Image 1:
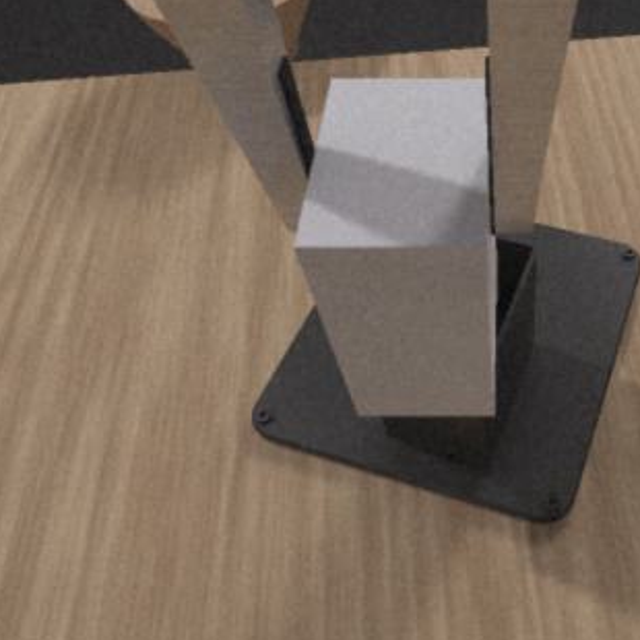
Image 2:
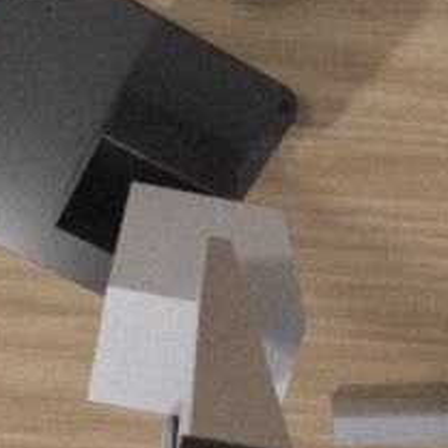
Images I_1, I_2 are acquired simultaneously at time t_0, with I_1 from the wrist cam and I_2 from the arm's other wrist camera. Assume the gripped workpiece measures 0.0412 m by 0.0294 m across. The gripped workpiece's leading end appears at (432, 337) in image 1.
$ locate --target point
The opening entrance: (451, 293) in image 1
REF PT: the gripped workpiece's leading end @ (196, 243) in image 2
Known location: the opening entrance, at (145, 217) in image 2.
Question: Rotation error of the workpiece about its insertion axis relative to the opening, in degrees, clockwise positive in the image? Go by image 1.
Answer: -17.8

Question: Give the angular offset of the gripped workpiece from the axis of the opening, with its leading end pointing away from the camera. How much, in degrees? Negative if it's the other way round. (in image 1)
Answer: 0.3

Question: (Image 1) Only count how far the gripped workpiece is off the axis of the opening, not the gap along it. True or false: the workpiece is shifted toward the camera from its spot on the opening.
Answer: True

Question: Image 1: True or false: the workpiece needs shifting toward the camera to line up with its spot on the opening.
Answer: False

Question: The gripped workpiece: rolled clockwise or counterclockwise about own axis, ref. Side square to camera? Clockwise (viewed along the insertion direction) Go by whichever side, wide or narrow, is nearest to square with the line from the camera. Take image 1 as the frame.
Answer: clockwise
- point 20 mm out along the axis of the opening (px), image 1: (444, 238)
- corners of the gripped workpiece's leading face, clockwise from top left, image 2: (132, 181), (282, 210), (257, 301), (115, 275)
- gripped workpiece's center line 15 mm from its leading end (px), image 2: (196, 270)
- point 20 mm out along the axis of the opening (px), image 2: (139, 251)
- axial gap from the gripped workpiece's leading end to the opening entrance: 2.9 mm
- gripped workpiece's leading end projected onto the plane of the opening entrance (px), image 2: (196, 238)
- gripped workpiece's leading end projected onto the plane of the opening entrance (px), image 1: (433, 344)
